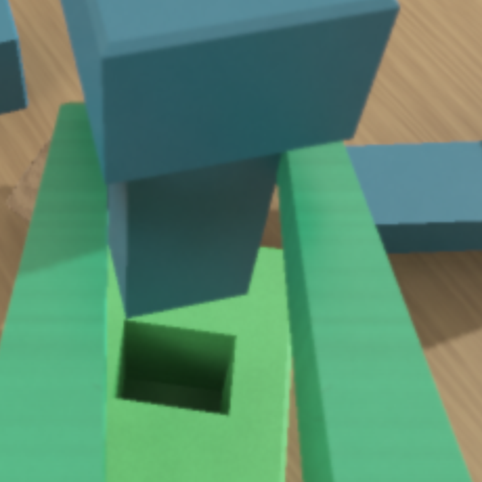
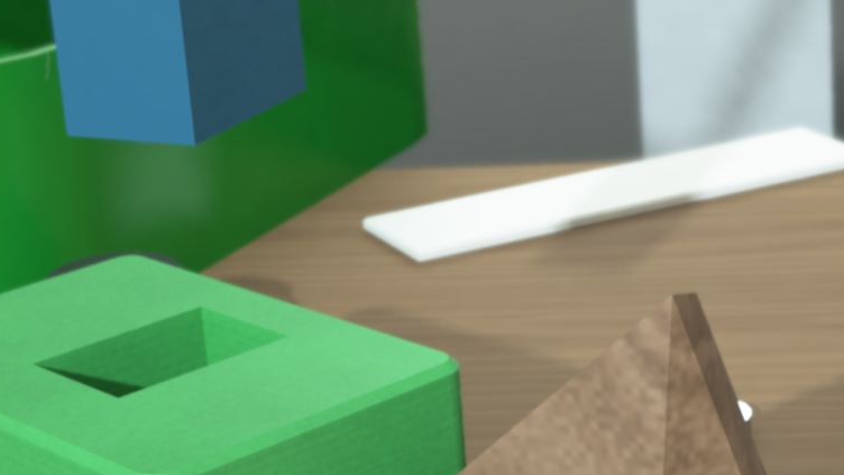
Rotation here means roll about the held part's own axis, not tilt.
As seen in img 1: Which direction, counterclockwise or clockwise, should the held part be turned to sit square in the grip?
clockwise
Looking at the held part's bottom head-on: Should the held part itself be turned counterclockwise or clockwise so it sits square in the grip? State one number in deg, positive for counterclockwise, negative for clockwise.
12
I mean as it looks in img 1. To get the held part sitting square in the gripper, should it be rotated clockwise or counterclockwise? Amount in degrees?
clockwise, 12°
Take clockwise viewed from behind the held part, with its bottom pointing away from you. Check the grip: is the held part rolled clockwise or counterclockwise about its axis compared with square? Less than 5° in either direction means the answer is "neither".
counterclockwise
